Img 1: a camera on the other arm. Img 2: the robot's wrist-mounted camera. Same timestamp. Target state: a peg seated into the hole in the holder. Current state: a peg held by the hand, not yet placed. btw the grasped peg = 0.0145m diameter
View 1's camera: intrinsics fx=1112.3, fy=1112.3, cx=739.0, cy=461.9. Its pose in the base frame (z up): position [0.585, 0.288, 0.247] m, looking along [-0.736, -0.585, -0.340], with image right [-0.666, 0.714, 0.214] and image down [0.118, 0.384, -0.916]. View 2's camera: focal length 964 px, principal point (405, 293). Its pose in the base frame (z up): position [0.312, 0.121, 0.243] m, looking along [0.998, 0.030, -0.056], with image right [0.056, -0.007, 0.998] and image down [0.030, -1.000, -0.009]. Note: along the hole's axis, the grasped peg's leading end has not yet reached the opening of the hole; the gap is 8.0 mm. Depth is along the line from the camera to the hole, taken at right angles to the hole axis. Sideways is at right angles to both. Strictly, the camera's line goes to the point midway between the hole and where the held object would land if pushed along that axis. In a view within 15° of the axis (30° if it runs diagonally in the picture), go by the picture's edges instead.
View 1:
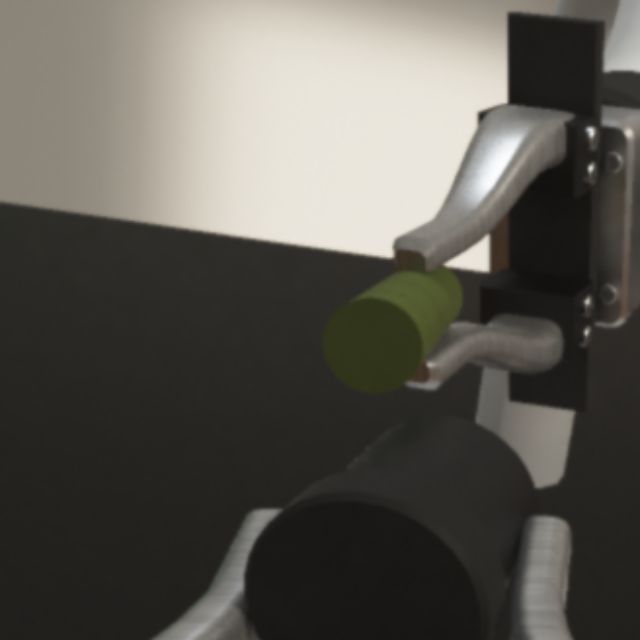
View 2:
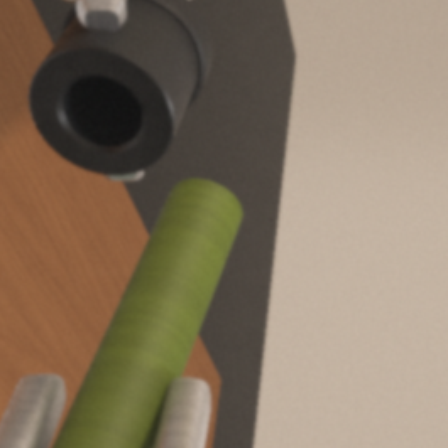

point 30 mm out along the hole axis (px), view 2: (54, 199)
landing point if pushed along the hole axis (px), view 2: (212, 185)
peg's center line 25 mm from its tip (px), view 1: (397, 323)
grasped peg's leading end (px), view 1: (373, 346)
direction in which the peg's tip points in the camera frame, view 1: [0.15, 0.26, -0.96]
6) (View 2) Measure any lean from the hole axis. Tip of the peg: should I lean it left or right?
Left.
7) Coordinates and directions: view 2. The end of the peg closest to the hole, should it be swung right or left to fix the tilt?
It should be swung left.
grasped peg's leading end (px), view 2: (205, 206)
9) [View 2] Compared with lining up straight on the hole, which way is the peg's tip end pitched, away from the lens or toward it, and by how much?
Toward the lens, 13°
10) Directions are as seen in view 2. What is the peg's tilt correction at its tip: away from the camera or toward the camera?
The tip needs 13° away from the camera.
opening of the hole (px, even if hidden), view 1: (448, 501)
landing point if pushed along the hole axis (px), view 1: (352, 360)
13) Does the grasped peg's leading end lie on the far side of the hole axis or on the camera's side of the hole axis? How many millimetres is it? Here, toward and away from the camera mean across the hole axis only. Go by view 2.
far side, 4 mm
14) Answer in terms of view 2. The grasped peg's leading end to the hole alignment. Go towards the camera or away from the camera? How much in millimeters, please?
towards, 4 mm
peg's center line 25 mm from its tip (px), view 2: (165, 302)
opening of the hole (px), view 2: (101, 114)
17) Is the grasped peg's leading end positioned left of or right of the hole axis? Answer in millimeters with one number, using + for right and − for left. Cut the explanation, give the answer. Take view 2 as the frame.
24
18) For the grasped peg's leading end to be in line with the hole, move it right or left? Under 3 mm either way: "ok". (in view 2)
left
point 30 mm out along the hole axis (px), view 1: (500, 434)
